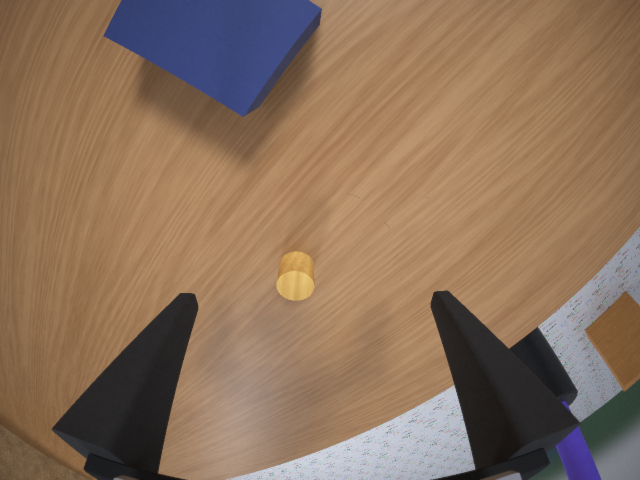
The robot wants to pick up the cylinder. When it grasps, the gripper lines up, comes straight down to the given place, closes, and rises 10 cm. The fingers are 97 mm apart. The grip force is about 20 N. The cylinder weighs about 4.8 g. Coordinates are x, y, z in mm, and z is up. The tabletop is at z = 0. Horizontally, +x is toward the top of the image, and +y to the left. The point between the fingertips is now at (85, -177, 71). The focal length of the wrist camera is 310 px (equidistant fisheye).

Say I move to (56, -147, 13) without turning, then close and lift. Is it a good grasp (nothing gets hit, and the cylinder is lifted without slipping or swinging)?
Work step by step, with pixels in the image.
Open fingertips: (190, 273) and (345, 273)
Their height above the table: 13 mm
Way in: clear.
The fingers overlap it by 8 mm from their tips.
Width at the pads: 21 mm
Once gripped, the pads press on it head-on.
Weight: about 4.8 g
Center of mass: (296, 275), 3 mm horizontally from the middle of where it's gripped
The pads can hold that.
Answer: Yes
